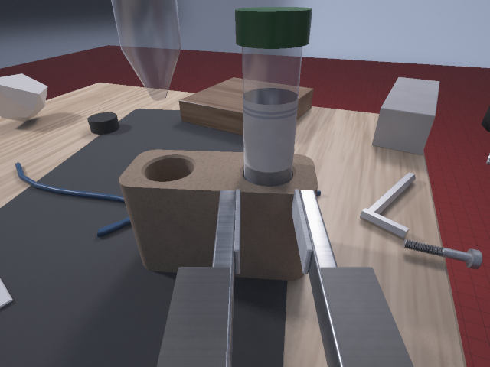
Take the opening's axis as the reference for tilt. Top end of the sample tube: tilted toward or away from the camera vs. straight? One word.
toward
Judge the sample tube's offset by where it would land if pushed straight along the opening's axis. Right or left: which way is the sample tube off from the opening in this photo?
It's off to the right.
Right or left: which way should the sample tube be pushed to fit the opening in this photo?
It should be pushed to the left.
